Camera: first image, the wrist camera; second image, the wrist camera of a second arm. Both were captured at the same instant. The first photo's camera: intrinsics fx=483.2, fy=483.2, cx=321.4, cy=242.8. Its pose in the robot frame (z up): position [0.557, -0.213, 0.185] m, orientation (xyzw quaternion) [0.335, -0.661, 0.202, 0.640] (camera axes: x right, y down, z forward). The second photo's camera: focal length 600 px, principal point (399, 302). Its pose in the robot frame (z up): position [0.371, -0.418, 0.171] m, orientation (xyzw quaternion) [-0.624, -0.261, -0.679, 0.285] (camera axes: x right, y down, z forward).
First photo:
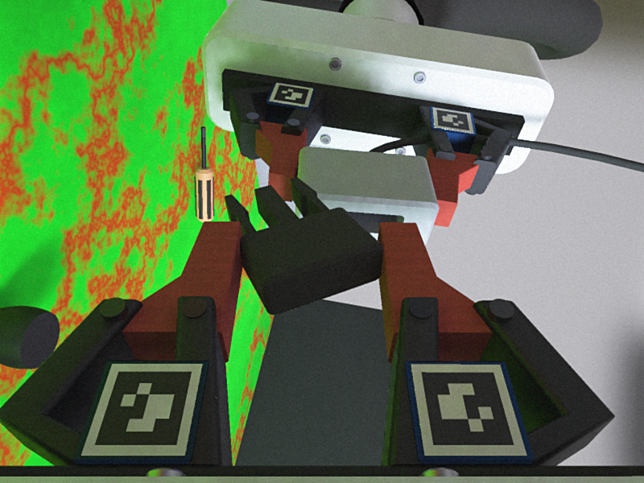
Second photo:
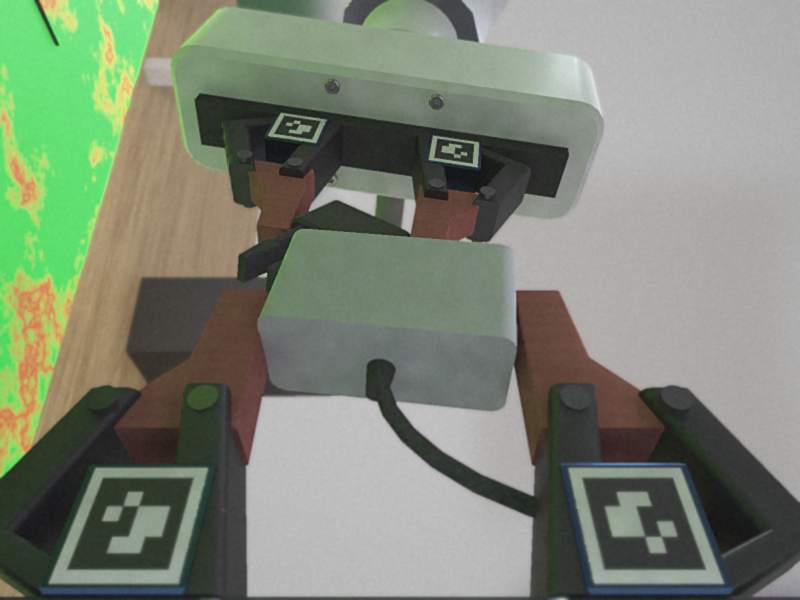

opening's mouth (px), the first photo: (363, 222)
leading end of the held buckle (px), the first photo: (263, 198)
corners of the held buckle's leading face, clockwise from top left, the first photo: (224, 196), (298, 176), (300, 199), (228, 219)
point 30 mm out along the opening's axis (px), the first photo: (370, 298)
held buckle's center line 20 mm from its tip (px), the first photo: (289, 230)
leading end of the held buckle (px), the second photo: (272, 285)
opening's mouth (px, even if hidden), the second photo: (399, 274)
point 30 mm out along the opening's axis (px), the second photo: (415, 193)
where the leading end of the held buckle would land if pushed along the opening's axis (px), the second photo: (264, 304)
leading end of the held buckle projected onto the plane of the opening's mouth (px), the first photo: (265, 183)

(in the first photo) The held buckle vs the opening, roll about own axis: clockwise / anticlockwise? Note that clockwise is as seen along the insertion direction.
anticlockwise

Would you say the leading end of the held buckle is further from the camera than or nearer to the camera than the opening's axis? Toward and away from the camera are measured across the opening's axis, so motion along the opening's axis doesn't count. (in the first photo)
nearer

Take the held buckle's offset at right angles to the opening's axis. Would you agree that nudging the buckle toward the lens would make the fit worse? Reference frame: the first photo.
Yes

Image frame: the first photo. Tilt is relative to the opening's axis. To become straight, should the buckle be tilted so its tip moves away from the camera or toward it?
It should be tilted so its tip moves toward the camera.

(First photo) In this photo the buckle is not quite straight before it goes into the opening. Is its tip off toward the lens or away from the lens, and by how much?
Away from the lens, 14°

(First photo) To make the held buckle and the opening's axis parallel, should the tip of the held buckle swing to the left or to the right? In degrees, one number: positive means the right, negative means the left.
24

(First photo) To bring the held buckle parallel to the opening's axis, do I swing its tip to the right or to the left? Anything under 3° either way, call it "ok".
right

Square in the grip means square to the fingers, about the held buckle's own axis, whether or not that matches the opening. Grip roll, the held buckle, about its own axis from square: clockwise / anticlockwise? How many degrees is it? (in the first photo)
5° anticlockwise

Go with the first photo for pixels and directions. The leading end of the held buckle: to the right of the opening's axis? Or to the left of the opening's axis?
left
